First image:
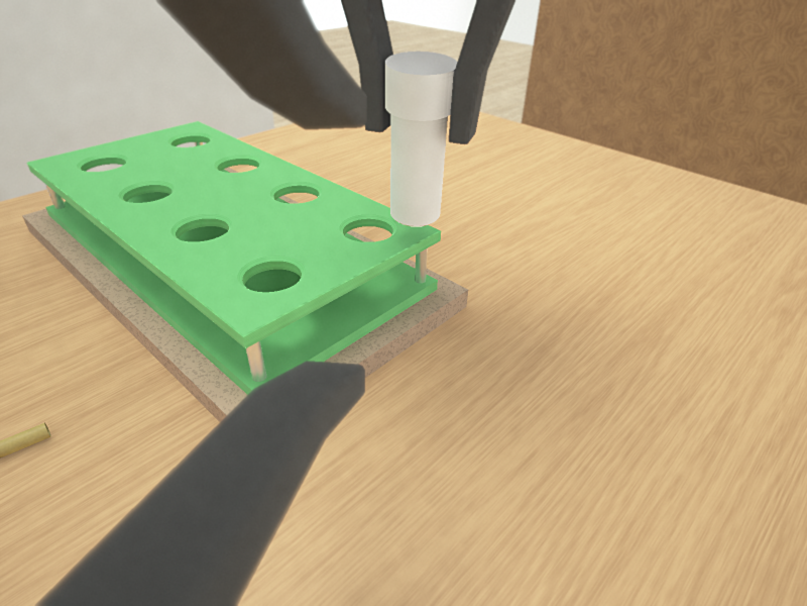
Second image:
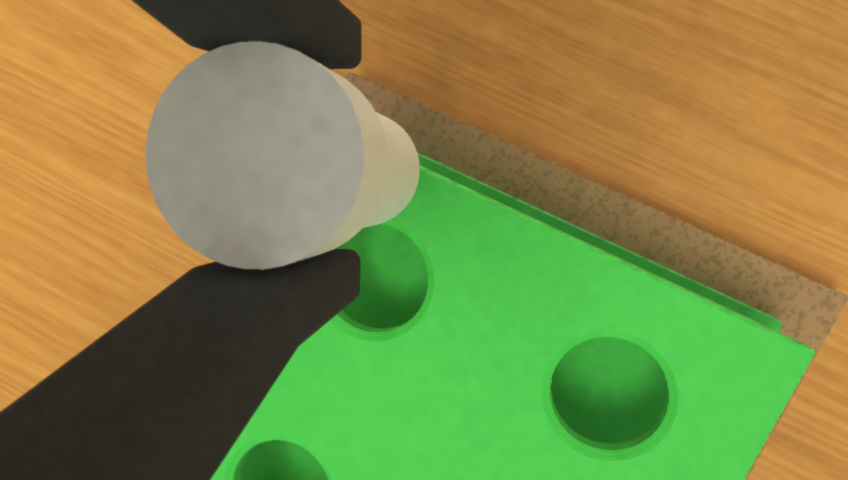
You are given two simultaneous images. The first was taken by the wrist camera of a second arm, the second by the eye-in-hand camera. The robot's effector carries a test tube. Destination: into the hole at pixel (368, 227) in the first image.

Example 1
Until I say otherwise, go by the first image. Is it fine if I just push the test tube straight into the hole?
Not yet. Tilt the test tube's back end 5.1° further from the camera, pivoting on its tip. Shift the test tube 19 mm to the left and 9 mm further from the camera. Then slide it straight in.
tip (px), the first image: (415, 214)
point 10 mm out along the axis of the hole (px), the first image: (367, 205)
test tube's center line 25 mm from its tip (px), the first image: (417, 154)
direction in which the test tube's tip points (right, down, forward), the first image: [-0.02, 0.75, 0.67]
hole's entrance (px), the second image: (372, 279)
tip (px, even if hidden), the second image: (364, 169)
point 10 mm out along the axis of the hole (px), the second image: (356, 287)
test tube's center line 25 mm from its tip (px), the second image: (329, 165)
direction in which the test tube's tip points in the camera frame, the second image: [0.14, -0.07, 0.99]
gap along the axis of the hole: 11 mm
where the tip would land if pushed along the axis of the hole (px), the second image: (381, 169)
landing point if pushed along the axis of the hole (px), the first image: (414, 238)
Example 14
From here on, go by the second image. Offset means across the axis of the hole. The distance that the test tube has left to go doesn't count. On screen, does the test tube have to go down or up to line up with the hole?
Down
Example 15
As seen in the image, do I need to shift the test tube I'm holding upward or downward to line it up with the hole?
downward
